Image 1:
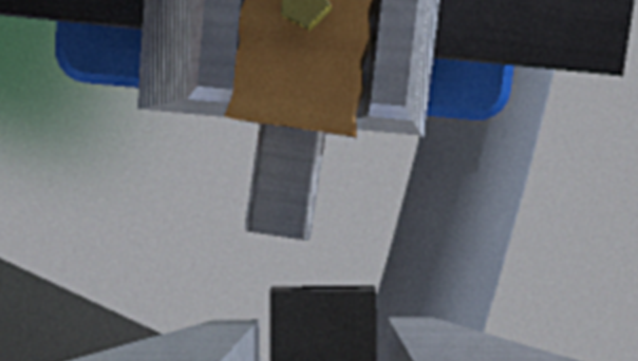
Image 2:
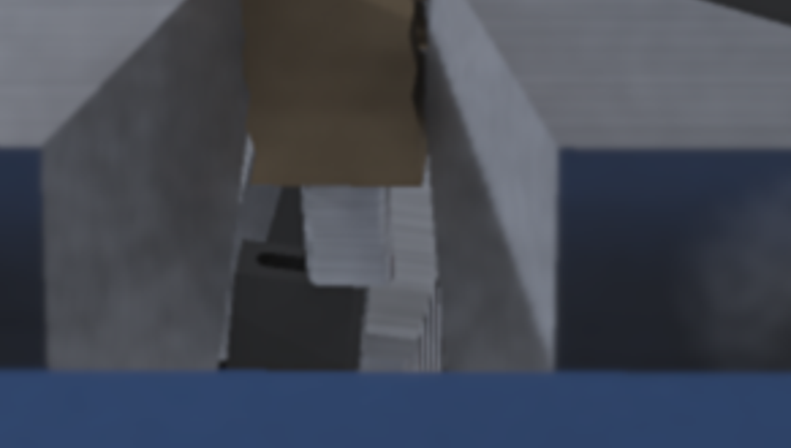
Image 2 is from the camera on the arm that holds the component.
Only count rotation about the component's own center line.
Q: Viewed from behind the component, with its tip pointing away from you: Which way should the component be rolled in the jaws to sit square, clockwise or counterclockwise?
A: Counterclockwise
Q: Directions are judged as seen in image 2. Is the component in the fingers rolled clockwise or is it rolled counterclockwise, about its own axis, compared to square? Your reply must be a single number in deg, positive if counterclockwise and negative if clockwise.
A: -6.9
